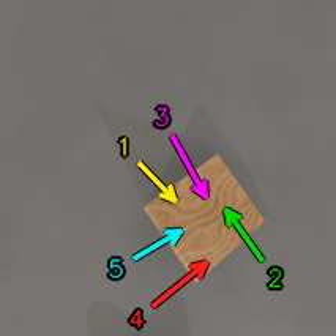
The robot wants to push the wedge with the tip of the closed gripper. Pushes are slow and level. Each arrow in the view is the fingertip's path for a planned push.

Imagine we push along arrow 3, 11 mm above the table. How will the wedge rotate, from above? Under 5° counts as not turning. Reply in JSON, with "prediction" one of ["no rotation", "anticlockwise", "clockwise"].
{"prediction": "clockwise"}
